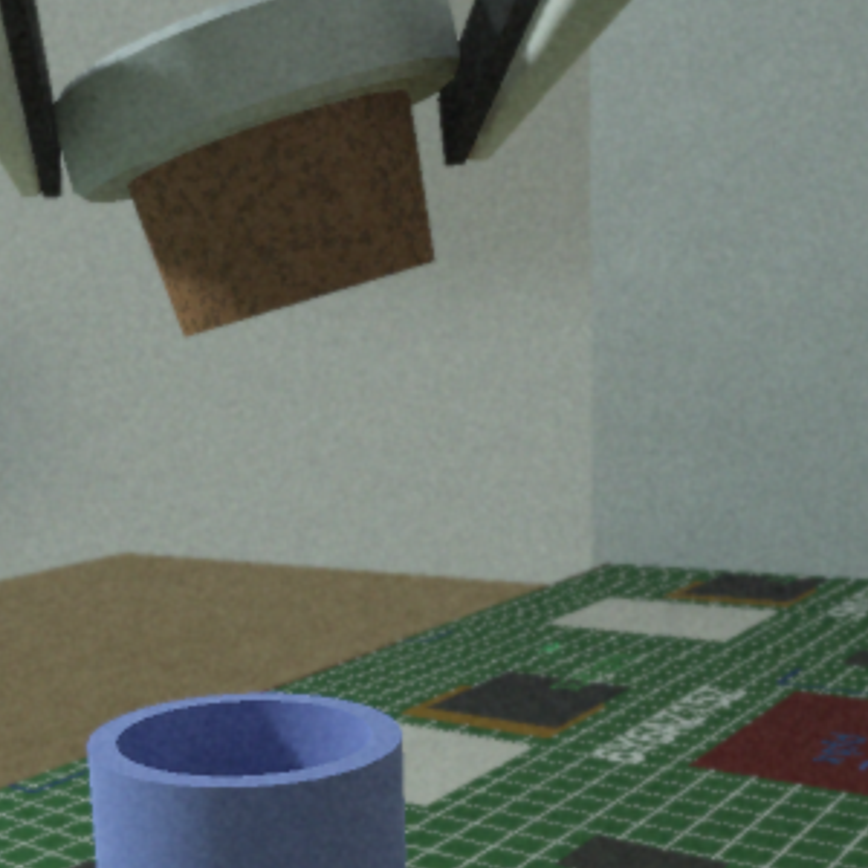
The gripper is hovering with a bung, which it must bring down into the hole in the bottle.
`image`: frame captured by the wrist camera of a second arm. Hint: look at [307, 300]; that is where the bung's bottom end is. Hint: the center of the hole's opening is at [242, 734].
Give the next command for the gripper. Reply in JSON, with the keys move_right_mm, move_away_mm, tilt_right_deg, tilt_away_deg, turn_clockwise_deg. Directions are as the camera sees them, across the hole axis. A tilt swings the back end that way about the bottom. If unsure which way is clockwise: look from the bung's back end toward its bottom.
{"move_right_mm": -8.7, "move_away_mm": 6.9, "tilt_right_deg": 12, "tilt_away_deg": 2, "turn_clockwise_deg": 0}
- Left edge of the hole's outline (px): [116, 739]
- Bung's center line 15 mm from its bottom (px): [265, 142]
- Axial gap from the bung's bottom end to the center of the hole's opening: 45.1 mm
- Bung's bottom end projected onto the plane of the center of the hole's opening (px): [326, 751]
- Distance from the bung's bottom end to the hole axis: 11.1 mm
